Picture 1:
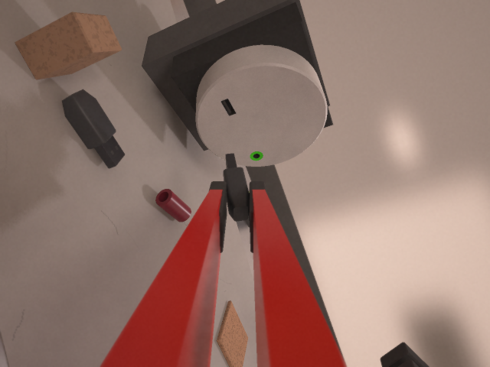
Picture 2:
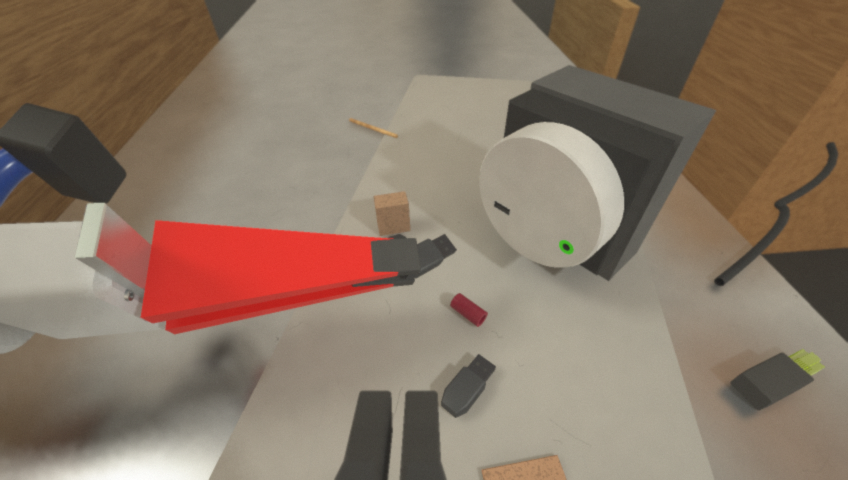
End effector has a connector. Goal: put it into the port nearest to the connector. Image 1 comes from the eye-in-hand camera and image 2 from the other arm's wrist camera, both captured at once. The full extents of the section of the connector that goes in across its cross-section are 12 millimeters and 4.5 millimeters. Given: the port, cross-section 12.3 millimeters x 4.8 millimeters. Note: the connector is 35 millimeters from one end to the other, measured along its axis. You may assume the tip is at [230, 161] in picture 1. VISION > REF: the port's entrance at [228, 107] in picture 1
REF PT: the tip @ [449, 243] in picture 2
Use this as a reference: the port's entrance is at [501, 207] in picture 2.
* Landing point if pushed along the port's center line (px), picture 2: [501, 208]
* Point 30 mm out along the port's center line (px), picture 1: [230, 141]
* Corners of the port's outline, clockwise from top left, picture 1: [220, 101], [227, 98], [236, 113], [229, 116]
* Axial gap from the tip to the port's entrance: 45.4 mm

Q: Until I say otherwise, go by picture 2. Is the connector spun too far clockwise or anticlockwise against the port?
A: clockwise

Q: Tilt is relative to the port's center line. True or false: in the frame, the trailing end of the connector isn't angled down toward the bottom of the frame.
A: True
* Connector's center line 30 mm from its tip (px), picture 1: [239, 205]
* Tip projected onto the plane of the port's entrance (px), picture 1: [227, 107]

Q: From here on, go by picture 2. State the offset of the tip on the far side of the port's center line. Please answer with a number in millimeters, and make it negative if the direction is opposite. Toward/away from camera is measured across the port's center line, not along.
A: 0.8

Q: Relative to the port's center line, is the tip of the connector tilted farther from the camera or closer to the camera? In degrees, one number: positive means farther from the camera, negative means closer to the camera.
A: 5
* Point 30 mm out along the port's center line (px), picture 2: [468, 230]
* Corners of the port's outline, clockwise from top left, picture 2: [494, 200], [510, 209], [509, 215], [493, 206]

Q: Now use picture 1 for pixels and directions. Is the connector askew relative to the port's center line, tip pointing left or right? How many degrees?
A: Left, 6°
